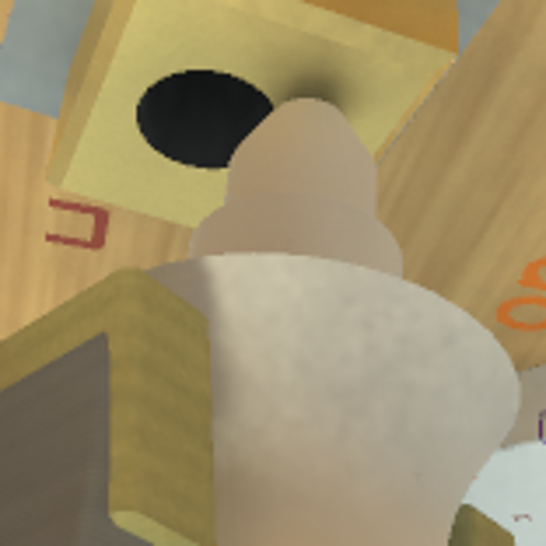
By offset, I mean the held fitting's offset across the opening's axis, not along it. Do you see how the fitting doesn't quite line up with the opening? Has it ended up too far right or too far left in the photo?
It's ended up too far right.
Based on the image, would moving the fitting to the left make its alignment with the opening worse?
No
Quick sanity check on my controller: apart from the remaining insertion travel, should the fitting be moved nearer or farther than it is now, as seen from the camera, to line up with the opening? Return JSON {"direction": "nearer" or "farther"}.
{"direction": "farther"}
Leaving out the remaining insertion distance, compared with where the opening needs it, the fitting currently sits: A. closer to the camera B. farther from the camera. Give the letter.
A
